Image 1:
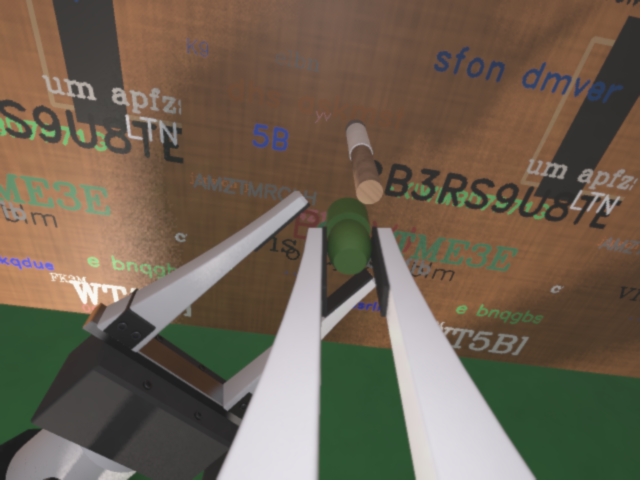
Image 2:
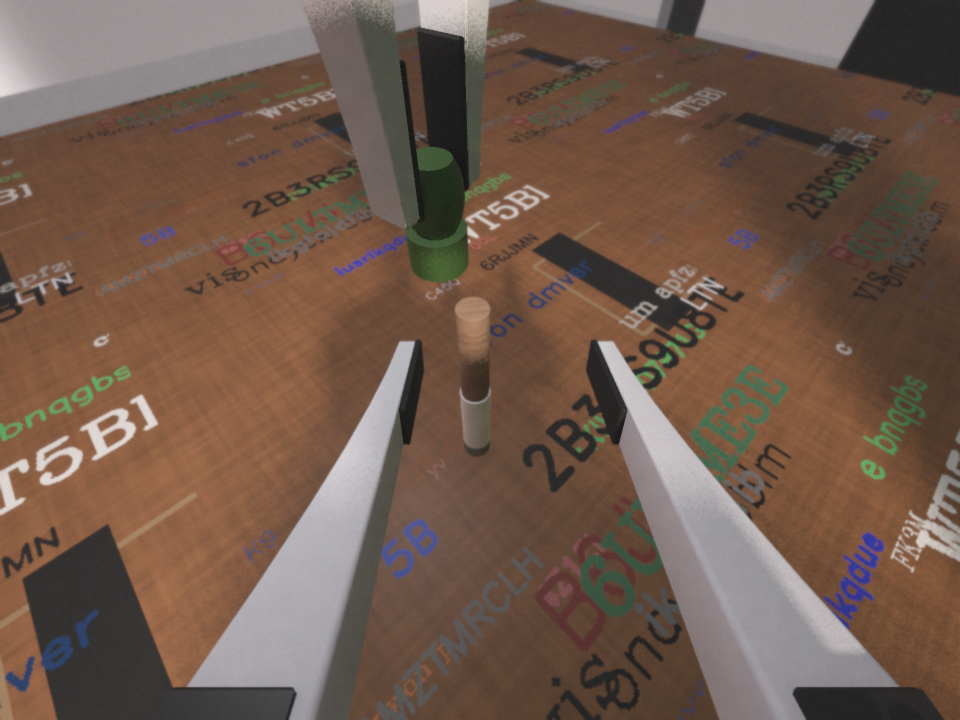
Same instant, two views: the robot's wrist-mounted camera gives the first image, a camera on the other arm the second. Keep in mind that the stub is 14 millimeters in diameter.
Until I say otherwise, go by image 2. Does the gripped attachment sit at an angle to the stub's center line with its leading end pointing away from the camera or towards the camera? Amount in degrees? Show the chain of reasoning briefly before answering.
Leading end at x=439, y=263
30 mm back along its center line: x=431, y=175
If it were straight, that would be at x=430, y=174
The difference has a component of 1.2 px towards the camera
At about 1.86 px/mm, that's 1.2 / 1.86 = 0.6 mm
Its tail end leans asin(0.6 / 30) = 1° that way, so its leading end points away from the camera
Answer: away, 1°

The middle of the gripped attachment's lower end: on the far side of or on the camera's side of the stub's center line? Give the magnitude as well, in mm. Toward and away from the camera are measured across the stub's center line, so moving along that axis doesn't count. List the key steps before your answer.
Image 2: leading end at x=439, y=263, stub at x=472, y=308
Image 1: leading end at x=347, y=215, stub at x=369, y=192
Let g be the gap along the axis, d the offset away from image 2's camera, and s the offset to the right in image 2
s ≈ -10.6 mm
In image 2 it looks 15.1 mm out along the axis: 0.71 g + 0.7 d + 0.03 s = 15.1
In image 1 it looks -12.1 mm across the axis (right is positive): 0.9 d + 0.44 s = -12.1
Solving: g = 29.9 mm, d = -8.3 mm
Answer: camera's side, 8.3 mm
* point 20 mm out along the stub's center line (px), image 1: x=373, y=210
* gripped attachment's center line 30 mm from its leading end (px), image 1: x=349, y=254
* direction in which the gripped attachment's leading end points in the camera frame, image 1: [0.01, -0.57, 0.82]
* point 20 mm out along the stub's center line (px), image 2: x=471, y=268
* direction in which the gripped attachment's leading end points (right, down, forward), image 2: [0.00, 0.61, 0.79]
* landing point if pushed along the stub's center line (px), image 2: x=446, y=326
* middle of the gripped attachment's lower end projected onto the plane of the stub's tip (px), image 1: x=344, y=187
